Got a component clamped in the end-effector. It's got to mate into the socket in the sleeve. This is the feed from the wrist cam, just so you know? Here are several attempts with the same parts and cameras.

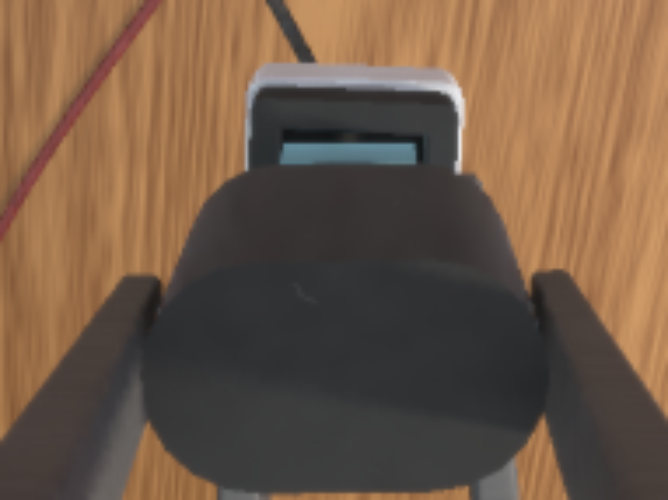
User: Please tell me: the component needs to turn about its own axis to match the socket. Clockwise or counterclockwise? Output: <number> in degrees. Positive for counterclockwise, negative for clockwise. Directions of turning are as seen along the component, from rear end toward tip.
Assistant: -3
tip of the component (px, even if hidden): (349, 204)
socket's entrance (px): (351, 202)
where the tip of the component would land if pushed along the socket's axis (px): (349, 204)

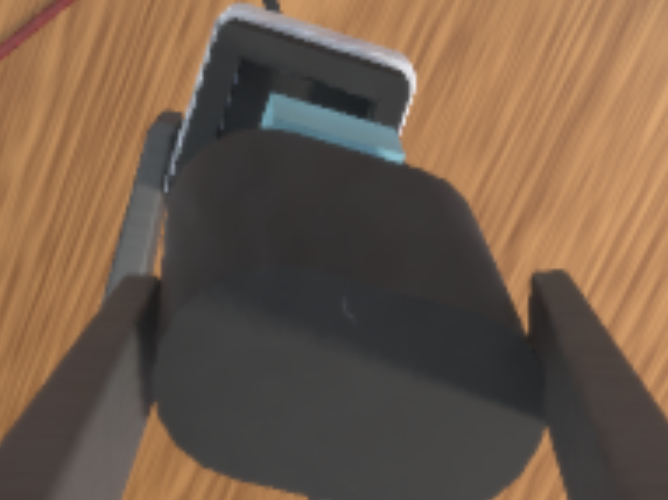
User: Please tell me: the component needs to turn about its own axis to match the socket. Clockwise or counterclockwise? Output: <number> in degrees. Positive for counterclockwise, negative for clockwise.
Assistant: 1
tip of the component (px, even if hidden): (312, 167)
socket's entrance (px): (287, 146)
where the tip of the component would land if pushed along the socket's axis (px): (313, 157)

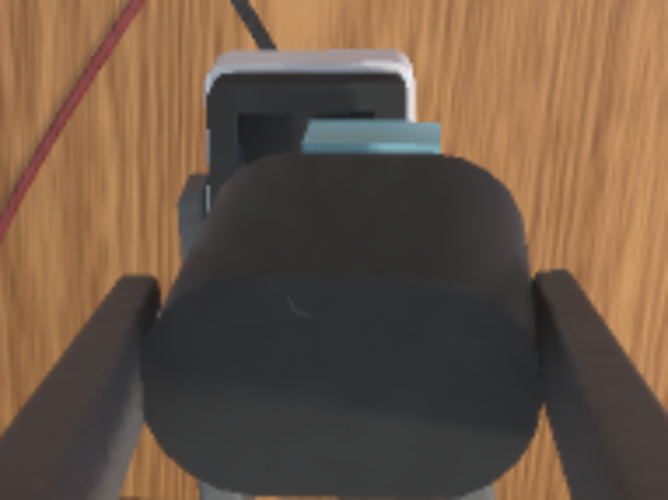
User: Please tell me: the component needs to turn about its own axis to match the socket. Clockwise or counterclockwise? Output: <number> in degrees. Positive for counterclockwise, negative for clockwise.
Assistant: 0
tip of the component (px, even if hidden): (376, 180)
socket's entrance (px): (308, 181)
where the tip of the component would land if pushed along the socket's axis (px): (376, 165)

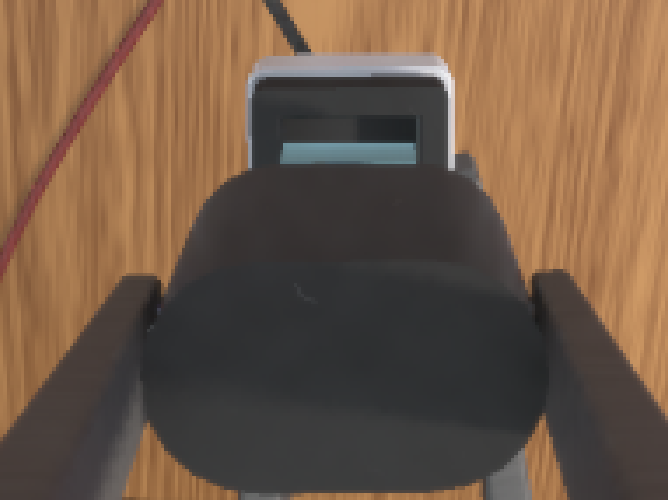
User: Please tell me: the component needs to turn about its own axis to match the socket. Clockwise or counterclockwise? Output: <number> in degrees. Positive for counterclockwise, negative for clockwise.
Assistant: 0
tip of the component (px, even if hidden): (349, 204)
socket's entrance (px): (350, 184)
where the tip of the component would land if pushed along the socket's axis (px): (350, 185)
